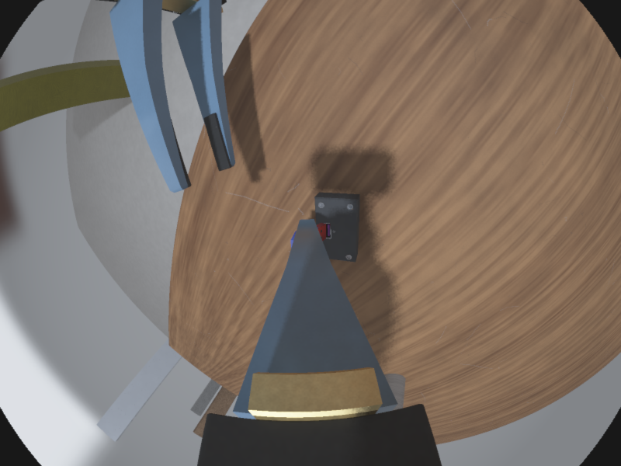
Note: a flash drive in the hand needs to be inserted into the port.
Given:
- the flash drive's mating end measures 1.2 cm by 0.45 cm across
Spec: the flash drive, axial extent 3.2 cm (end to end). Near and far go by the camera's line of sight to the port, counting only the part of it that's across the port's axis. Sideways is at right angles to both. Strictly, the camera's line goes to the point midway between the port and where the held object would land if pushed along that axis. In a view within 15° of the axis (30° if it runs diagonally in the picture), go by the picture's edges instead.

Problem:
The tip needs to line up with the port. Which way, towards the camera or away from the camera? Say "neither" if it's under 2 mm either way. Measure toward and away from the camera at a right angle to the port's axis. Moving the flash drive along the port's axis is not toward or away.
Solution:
Away

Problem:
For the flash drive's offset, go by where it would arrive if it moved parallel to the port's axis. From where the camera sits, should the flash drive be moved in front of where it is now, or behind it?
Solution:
behind

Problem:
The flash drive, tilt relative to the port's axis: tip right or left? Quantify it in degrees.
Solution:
Unclear from this view: somewhere between 3° right and 33° right. I'd look again from closer, or from another side.

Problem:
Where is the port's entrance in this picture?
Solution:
[327, 230]

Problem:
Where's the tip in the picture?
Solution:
[323, 230]

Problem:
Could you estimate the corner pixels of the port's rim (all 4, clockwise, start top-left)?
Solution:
[323, 223], [330, 223], [330, 238], [324, 237]

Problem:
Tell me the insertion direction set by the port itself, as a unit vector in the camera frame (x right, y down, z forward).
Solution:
[0.31, -0.45, 0.83]

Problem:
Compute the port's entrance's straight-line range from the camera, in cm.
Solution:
17.1 cm

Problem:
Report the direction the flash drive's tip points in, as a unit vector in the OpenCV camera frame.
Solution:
[0.61, -0.37, 0.70]

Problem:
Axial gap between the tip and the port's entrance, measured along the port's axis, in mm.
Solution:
11 mm

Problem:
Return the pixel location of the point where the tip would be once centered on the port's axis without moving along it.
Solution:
[323, 237]

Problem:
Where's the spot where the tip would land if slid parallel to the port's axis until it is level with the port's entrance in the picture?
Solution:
[327, 224]
